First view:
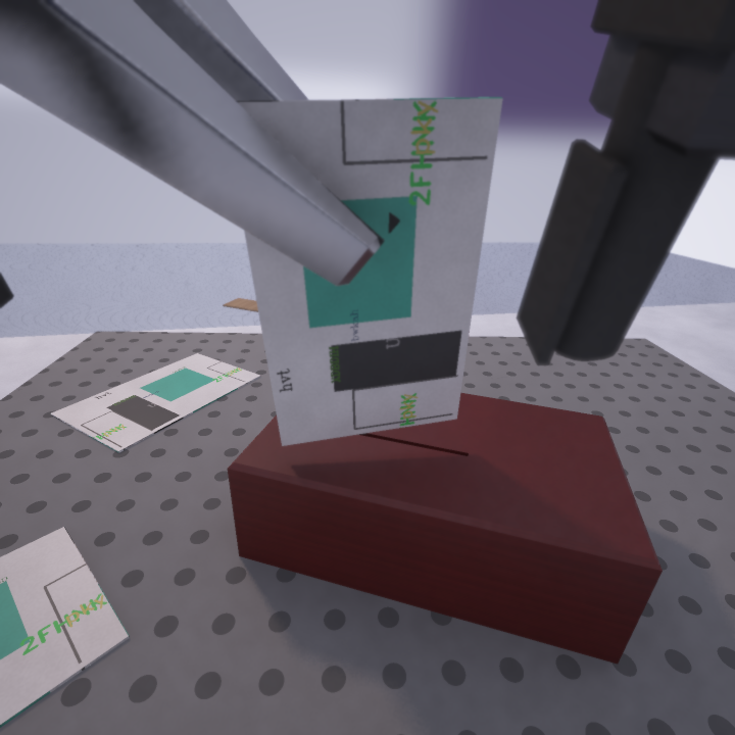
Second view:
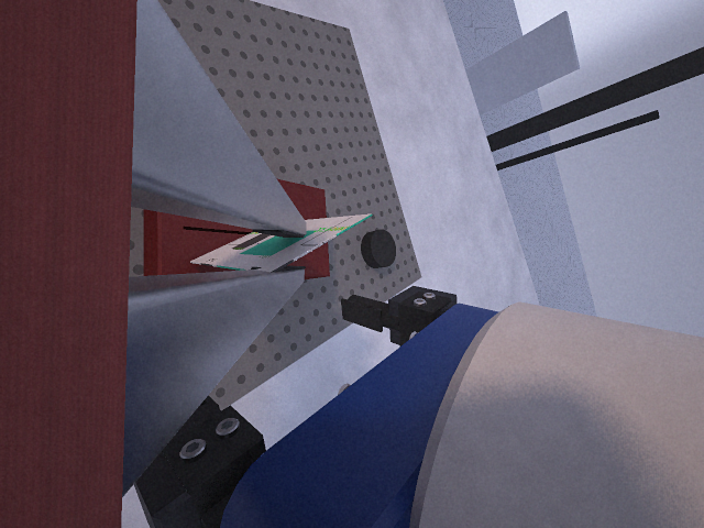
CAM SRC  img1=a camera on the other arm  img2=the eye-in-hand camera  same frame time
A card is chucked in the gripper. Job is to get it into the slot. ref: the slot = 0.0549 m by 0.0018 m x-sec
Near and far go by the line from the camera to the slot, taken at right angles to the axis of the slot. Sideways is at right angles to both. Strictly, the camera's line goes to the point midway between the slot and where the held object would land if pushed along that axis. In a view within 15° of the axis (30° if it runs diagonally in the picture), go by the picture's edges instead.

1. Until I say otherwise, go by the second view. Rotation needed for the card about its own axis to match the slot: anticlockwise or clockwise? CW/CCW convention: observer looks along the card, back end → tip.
Clockwise
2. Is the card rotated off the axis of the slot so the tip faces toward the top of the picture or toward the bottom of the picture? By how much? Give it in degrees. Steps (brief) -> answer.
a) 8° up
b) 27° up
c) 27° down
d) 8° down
Tip at (235, 241)
50 mm back along its center line: (279, 240)
If it were straight, that would be at (279, 223)
The difference has a component of 15.9 px toward the bottom of the picture
At about 2.18 px/mm, that's 15.9 / 2.18 = 7.3 mm
Its back end leans asin(7.3 / 50) = 8° that way, so its tip points toward the top of the picture
Answer: a
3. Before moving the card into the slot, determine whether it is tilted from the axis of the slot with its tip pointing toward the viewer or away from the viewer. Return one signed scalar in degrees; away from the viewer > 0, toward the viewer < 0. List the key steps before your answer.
Tip at (235, 241)
50 mm back along its center line: (279, 240)
If it were straight, that would be at (279, 223)
The difference has a component of 6.7 px toward the viewer
At about 1.84 px/mm, that's 6.7 / 1.84 = 3.6 mm
Its back end leans asin(3.6 / 50) = 4° that way, so its tip points away from the viewer
Answer: 4
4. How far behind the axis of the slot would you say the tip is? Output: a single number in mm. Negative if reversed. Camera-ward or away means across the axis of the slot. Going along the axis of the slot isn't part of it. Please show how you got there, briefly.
The second view: tip at (235, 241), slot at (233, 232)
The first view: tip at (372, 431), slot at (382, 437)
Let g be the gap along the axis, d the offset away from the second view's camera, and s the offset downward in the second view
s ≈ 5.2 mm
In the second view it looks -1.4 mm out along the axis: 0.43 g + 0.9 d - 0.03 s = -1.4
In the first view it looks 1.7 mm out along the axis: 0.81 g + 0.14 d - 0.56 s = 1.7
Solving: g = 6.5 mm, d = -4.5 mm
Answer: -4.5
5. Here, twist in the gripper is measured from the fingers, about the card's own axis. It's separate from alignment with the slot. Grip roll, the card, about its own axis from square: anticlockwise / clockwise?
Anticlockwise
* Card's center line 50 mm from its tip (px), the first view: (371, 277)
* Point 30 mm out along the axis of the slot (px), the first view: (387, 353)
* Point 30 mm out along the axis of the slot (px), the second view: (256, 221)
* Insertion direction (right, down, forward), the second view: [-0.68, 0.11, 0.72]
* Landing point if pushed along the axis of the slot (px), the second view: (230, 242)
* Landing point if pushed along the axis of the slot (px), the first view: (371, 448)
